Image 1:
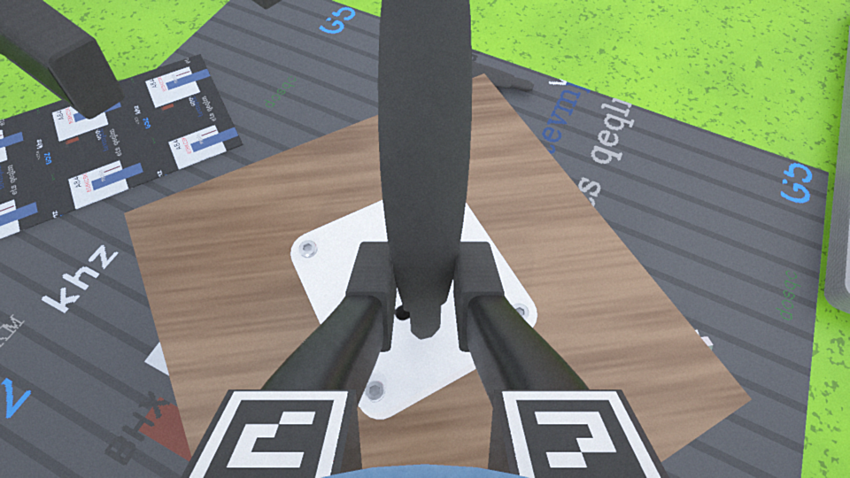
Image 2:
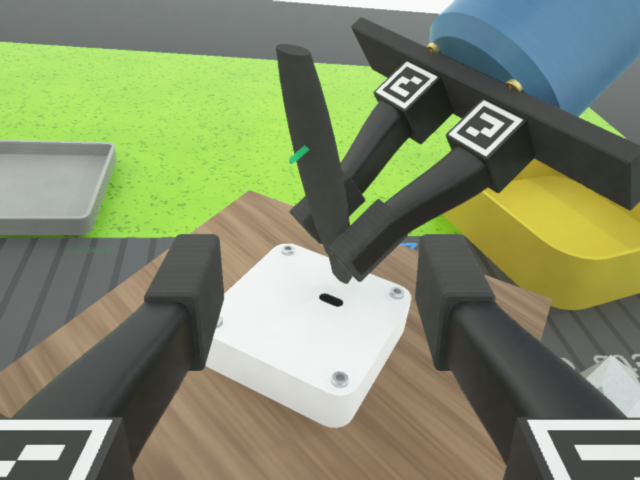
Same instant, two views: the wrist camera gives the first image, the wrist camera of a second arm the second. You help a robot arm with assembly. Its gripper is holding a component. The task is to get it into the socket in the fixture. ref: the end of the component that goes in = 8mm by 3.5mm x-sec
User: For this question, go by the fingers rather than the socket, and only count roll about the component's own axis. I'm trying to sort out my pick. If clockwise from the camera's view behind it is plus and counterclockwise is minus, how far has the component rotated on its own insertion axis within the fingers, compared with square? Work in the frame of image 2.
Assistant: -16°
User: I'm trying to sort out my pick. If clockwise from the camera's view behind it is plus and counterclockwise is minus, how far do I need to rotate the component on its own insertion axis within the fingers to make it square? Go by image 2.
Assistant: 16°
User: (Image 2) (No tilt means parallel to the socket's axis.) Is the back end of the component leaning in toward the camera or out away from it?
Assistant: toward
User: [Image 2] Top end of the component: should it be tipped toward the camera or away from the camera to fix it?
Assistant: away
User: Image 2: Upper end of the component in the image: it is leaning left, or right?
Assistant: left
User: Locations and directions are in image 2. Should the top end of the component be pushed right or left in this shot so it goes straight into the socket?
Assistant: Right.
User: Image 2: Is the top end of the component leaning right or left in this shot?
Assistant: Left.
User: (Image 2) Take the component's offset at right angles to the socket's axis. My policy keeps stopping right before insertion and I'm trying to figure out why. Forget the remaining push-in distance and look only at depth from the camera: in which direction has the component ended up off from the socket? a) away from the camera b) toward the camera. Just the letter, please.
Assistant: a
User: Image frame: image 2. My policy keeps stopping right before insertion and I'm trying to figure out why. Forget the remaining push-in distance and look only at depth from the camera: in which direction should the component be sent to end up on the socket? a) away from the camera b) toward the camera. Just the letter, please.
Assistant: b
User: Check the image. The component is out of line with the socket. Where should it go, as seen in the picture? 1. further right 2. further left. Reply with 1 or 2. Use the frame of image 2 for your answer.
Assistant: 2
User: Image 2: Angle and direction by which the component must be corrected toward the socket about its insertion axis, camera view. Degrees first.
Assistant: 13° counterclockwise
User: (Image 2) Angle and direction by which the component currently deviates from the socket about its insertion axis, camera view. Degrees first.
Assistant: 13° clockwise
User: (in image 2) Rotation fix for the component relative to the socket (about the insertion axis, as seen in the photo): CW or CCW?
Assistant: CCW
